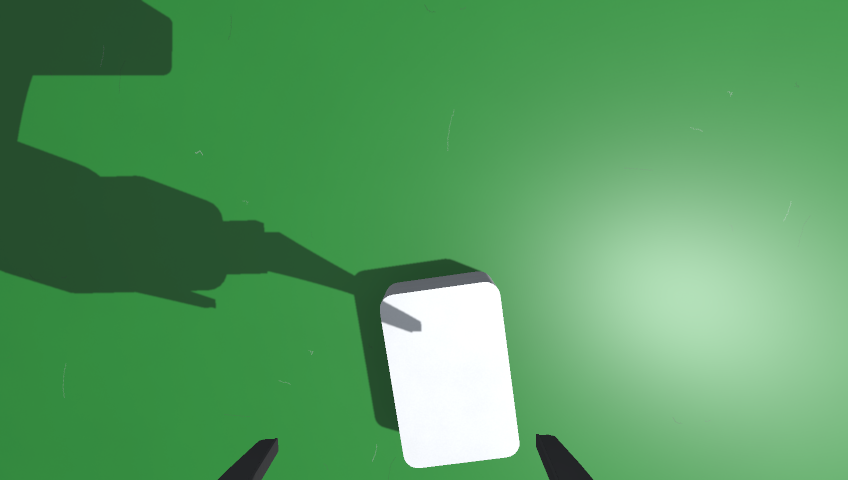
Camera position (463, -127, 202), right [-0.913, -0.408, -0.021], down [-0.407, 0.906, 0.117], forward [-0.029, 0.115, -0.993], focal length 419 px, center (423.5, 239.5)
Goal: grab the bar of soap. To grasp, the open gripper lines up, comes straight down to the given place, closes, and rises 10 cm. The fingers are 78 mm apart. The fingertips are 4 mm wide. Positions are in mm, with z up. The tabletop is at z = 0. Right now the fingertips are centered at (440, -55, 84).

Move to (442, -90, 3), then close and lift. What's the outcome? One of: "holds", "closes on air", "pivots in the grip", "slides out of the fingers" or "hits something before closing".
slides out of the fingers

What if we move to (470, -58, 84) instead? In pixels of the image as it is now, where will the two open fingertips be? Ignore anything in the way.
(189, 395) and (448, 390)
